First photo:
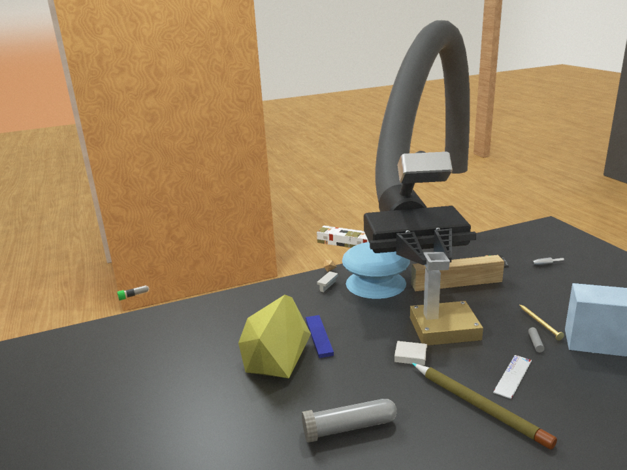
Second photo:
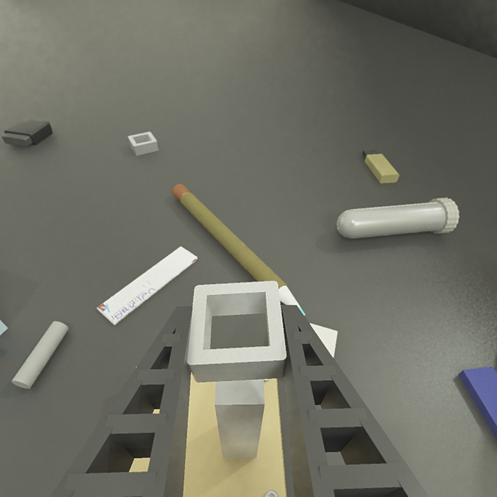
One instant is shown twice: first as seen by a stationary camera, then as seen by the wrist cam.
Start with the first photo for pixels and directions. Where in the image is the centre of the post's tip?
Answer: (432, 270)
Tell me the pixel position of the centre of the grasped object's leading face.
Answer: (435, 265)
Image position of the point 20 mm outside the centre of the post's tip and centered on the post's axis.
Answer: (433, 253)
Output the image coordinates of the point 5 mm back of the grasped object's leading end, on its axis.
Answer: (435, 261)
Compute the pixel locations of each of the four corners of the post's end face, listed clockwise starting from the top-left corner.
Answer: (425, 268), (437, 267), (440, 272), (428, 274)
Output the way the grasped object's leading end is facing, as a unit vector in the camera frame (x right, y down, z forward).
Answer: [-0.02, 0.91, 0.41]
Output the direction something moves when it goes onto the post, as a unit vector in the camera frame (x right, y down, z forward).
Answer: [0.05, 0.91, 0.41]
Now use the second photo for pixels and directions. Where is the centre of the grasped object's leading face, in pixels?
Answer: (239, 339)
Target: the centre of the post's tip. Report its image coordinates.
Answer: (239, 379)
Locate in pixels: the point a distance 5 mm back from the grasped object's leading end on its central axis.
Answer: (237, 329)
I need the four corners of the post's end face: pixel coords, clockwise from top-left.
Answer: (217, 357), (262, 356), (264, 404), (214, 404)
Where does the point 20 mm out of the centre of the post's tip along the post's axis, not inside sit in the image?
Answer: (239, 343)
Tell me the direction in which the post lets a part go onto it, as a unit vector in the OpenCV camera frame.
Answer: [-0.02, 0.70, 0.71]
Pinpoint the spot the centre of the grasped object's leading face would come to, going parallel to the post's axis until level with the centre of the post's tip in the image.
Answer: (239, 356)
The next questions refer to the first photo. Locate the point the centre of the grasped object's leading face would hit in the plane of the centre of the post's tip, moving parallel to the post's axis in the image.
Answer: (434, 273)
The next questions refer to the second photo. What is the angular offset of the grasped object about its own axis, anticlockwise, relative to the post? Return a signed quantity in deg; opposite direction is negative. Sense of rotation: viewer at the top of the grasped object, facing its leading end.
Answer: 1
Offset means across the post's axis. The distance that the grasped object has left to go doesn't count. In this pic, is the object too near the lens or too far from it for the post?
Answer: Too far
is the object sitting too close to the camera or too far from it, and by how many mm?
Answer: too far from the camera, 7 mm
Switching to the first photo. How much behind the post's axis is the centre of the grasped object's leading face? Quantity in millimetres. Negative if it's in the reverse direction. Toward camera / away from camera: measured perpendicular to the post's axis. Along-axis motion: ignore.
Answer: -6
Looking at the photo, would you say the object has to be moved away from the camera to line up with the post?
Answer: Yes
